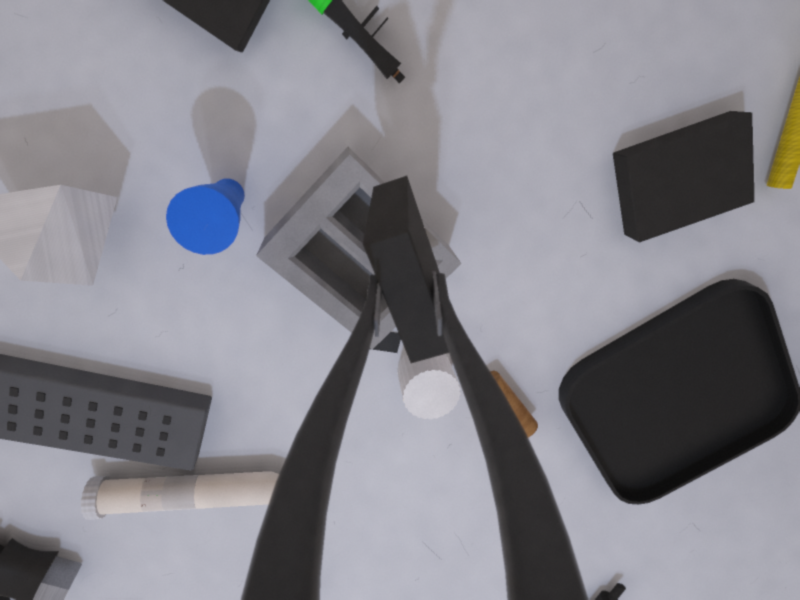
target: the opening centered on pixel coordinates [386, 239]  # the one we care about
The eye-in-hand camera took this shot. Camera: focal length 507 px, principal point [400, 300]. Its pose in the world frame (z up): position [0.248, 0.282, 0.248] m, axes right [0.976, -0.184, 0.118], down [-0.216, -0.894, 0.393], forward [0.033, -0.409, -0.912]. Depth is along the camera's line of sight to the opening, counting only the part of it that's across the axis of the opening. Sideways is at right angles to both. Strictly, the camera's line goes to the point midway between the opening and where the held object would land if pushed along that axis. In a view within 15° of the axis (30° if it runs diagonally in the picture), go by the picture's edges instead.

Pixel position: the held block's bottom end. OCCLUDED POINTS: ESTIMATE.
[408, 231]
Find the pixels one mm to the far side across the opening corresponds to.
2.1
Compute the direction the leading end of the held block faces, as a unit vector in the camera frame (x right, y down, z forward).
[0.00, -0.47, 0.88]
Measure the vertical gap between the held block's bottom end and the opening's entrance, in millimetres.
13.4 mm
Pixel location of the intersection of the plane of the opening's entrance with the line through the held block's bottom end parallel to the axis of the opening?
[404, 223]
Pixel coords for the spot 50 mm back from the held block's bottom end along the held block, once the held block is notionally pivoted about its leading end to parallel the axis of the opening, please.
[427, 271]
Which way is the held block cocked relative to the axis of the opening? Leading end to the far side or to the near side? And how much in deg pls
Near side, 2°
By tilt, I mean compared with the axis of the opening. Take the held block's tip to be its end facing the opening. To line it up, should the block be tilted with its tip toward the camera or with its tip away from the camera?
Tilt it 2° with its tip away from the camera.
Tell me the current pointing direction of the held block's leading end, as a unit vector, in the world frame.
[0.14, 0.06, -0.99]
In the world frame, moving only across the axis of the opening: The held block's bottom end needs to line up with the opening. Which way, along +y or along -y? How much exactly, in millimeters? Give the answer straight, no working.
-y, 5.9 mm
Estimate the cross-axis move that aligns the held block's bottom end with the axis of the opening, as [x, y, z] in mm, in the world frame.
[-9.3, -5.9, 0.0]
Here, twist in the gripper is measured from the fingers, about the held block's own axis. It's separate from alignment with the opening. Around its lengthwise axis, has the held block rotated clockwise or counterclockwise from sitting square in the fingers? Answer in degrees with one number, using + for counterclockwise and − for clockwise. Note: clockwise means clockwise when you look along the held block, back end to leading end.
18
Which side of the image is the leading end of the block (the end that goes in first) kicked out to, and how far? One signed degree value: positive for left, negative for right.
-8°
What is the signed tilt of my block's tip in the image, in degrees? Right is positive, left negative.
8°
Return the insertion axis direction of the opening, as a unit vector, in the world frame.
[0.00, 0.00, -1.00]
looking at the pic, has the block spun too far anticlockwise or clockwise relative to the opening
clockwise
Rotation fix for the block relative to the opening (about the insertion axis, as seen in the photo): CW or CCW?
CCW
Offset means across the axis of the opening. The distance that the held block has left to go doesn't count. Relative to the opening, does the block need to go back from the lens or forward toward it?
Back from the lens, 4.1 mm.
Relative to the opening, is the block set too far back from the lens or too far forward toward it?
Too far forward toward the lens, 4.1 mm.
